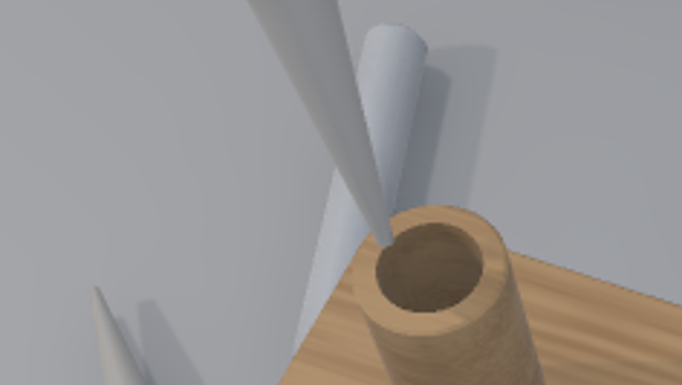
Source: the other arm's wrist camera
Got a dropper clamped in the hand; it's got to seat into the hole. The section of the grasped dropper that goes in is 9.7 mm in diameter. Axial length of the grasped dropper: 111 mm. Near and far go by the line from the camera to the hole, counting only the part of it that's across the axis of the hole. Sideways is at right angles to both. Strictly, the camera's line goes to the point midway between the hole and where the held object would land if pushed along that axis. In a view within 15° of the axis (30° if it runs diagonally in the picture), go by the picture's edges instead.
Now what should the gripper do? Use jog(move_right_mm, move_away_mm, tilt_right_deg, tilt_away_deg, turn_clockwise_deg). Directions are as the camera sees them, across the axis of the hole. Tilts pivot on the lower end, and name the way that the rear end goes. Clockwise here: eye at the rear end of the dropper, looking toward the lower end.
jog(3.8, -3.0, 1, -22, 0)
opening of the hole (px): x=429, y=267
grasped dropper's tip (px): x=386, y=242
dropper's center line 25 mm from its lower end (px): x=316, y=58
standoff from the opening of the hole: 3.3 mm
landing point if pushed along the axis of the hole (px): x=392, y=258
